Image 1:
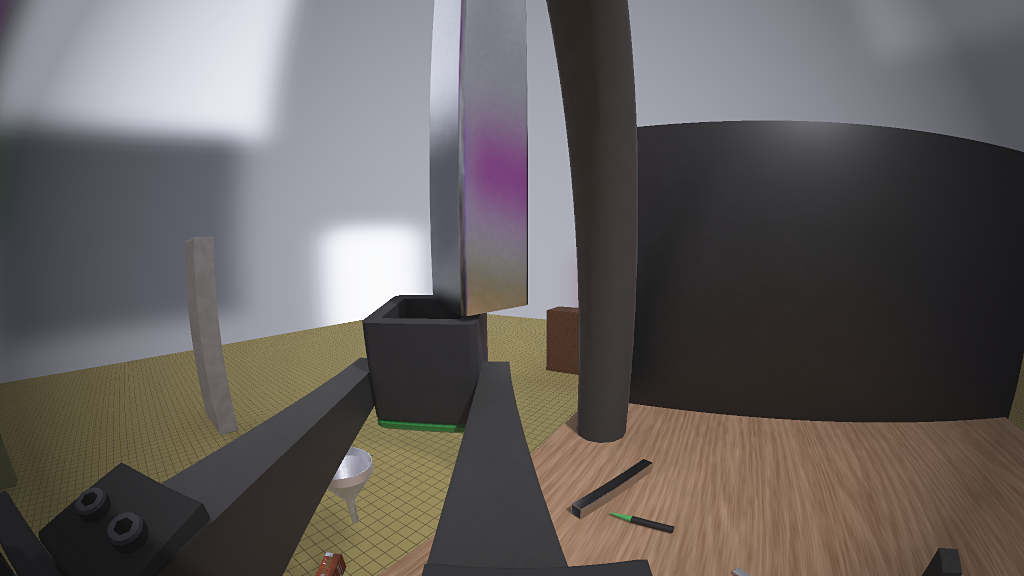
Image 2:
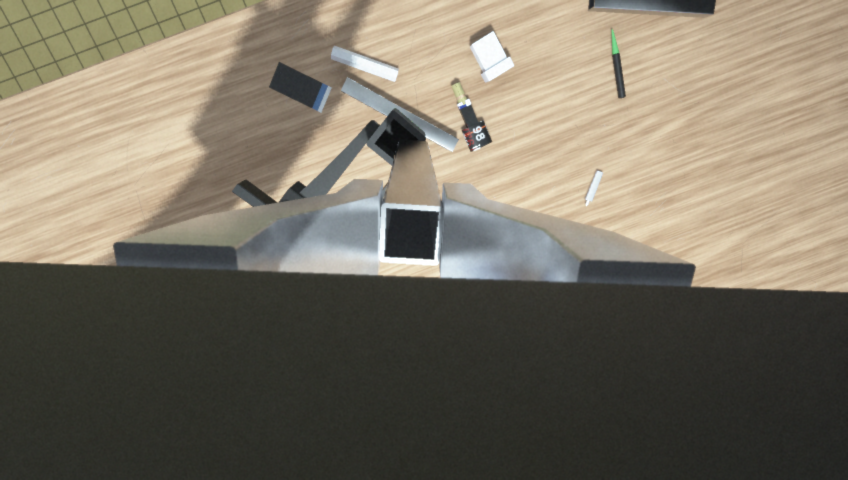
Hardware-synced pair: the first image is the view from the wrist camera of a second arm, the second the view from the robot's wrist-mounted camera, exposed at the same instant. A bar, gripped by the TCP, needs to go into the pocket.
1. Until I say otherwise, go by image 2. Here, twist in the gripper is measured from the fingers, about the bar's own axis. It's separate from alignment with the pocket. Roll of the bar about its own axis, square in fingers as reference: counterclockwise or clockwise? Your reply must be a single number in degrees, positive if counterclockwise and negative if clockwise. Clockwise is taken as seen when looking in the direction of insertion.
-2

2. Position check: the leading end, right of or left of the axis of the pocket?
right

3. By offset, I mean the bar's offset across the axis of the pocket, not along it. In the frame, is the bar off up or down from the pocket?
down

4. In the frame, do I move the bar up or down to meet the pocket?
up

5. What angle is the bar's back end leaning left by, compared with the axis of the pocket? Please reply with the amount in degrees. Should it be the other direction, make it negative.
0

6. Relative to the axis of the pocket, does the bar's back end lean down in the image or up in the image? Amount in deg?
0°

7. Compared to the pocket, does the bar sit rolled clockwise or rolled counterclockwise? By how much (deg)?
36° counterclockwise
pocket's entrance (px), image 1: x=429, y=307
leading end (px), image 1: x=479, y=302
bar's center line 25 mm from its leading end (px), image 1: x=477, y=179
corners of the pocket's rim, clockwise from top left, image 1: x=380, y=318, x=404, y=298, x=471, y=298, x=461, y=319
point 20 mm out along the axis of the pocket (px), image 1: x=425, y=211
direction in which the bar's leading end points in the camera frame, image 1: [0.00, 0.98, 0.21]
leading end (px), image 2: x=412, y=155
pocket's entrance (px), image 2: x=396, y=141
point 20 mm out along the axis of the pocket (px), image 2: x=394, y=146
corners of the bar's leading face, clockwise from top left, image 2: x=398, y=139, x=428, y=141, x=425, y=170, x=397, y=168
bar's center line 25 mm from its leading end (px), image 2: x=412, y=163
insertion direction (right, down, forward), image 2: [-0.02, -0.33, 0.94]
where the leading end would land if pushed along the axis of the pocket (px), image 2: x=412, y=154
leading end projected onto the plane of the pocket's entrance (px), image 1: x=479, y=307

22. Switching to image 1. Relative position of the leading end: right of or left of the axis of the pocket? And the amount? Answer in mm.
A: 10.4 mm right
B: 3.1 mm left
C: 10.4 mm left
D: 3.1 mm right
A

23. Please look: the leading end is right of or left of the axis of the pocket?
right
